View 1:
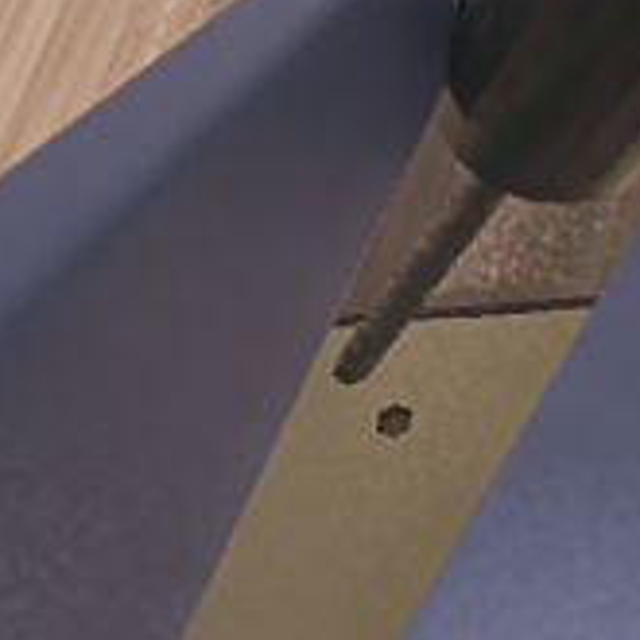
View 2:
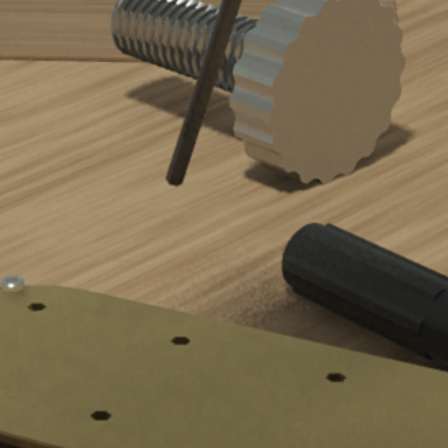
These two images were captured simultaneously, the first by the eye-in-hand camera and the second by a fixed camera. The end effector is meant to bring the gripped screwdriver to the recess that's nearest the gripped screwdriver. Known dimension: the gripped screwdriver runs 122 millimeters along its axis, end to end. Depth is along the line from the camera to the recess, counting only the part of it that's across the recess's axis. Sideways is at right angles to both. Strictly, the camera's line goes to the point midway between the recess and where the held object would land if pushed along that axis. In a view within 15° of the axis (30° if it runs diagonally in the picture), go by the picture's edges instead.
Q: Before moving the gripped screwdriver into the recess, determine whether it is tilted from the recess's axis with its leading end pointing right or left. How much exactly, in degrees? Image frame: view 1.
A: 14° left

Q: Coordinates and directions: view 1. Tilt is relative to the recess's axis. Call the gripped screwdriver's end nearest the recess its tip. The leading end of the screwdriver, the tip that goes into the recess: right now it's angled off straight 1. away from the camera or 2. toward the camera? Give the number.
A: 1

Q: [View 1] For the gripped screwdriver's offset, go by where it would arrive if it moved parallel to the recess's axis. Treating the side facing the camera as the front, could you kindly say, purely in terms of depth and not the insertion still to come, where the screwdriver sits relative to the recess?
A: In front of it

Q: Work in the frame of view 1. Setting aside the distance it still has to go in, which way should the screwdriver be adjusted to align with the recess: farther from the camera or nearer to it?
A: Farther

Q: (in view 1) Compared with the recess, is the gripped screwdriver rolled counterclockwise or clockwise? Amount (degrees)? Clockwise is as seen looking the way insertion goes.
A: Hard to tell from this view: probably between 32° clockwise and 1° counterclockwise. A closer look or another angle would help.
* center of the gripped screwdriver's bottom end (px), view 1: [350, 369]
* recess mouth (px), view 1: [394, 421]
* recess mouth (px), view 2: [180, 340]
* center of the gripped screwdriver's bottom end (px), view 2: [173, 181]
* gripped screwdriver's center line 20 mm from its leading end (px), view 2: [204, 86]
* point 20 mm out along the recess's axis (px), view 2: [181, 240]
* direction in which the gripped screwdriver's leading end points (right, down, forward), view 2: [-0.21, 0.77, 0.61]
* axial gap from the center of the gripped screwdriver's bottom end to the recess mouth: 33.7 mm
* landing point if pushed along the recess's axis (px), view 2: [172, 355]
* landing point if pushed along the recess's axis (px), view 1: [406, 474]

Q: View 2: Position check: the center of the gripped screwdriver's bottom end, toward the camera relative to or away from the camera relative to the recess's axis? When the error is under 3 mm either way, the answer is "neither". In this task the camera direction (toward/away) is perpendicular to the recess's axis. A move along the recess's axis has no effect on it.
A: toward
